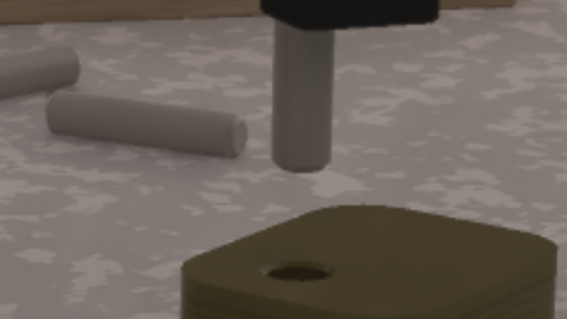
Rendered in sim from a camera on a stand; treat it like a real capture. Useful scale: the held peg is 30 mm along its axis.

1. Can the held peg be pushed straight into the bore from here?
Yes. It's lined up and straight, so slide it straight in.
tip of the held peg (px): (301, 167)
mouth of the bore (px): (298, 270)
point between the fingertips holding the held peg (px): (310, 1)
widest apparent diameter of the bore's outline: 63 px
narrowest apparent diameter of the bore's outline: 18 px
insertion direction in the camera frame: [-0.02, 0.95, 0.32]
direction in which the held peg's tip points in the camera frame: [-0.02, 0.95, 0.32]
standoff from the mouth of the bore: 1.1 cm
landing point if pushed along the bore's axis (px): (298, 270)
